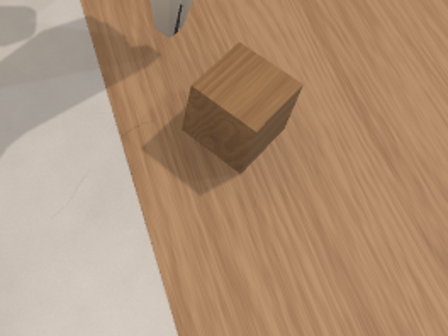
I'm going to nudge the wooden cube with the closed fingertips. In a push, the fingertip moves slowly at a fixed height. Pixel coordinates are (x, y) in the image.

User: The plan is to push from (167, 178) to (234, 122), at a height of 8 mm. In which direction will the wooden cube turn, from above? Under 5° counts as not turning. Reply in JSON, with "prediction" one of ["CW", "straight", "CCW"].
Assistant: {"prediction": "straight"}
